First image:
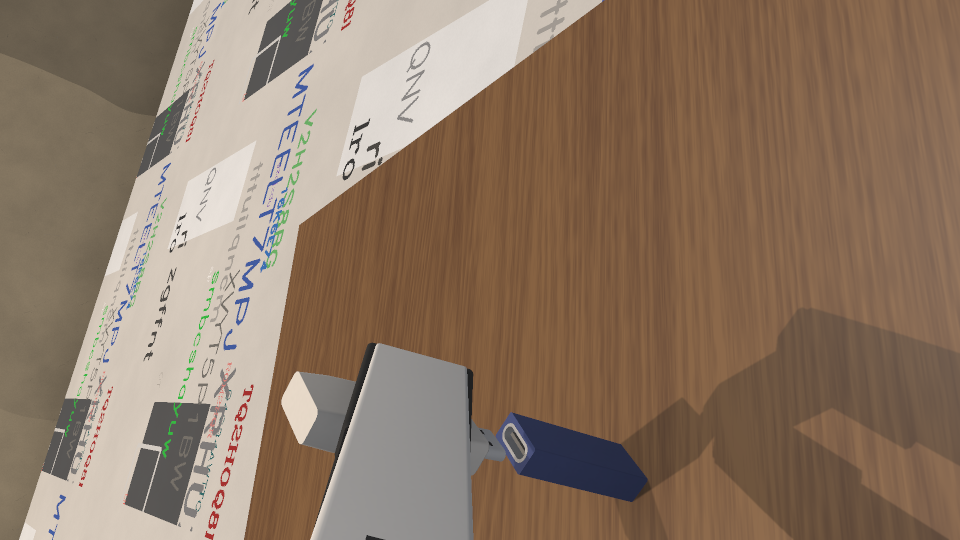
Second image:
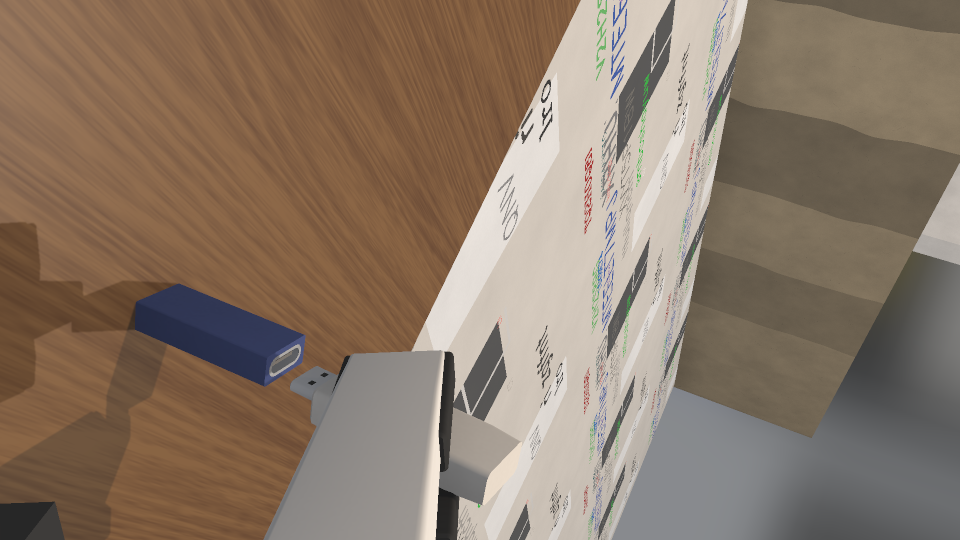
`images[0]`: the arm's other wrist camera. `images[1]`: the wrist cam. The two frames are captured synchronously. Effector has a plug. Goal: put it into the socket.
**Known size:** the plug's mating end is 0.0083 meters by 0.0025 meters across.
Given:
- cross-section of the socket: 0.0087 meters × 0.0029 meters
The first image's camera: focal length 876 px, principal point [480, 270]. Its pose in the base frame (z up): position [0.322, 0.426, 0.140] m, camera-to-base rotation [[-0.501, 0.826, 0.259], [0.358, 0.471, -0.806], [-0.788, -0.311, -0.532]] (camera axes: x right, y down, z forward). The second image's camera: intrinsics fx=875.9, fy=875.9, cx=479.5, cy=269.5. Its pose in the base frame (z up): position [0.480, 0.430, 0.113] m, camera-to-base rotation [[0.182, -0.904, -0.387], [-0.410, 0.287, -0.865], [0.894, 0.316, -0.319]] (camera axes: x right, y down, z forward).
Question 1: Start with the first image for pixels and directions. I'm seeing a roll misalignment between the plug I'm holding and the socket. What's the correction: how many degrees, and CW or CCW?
2° CW
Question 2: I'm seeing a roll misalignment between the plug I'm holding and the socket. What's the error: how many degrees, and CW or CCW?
2° CCW
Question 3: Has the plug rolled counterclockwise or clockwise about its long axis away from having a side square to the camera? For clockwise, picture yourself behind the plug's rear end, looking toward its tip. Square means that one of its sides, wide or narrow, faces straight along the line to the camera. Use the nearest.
clockwise
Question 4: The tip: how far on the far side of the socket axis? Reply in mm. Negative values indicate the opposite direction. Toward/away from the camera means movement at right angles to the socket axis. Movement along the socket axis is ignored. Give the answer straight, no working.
-2.5
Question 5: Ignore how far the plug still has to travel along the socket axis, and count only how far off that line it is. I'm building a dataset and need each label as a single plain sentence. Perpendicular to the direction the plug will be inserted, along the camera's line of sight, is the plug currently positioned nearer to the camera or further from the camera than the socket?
It is positioned nearer to the camera.
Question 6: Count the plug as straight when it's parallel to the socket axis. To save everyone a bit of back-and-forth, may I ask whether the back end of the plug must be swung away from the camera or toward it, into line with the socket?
Away
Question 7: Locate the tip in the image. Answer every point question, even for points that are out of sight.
[495, 445]
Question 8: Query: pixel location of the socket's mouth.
[514, 442]
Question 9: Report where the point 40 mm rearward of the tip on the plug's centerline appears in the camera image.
[313, 409]
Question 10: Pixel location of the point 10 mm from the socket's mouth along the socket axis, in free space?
[475, 431]
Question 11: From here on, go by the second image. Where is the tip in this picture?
[303, 377]
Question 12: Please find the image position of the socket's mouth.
[285, 360]
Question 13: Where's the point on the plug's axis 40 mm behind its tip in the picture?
[488, 466]
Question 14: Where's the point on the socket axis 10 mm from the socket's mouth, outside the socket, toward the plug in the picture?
[328, 378]
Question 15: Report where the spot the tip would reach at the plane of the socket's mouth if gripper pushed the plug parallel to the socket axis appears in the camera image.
[276, 365]
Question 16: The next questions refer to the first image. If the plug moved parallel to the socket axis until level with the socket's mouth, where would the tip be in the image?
[520, 452]
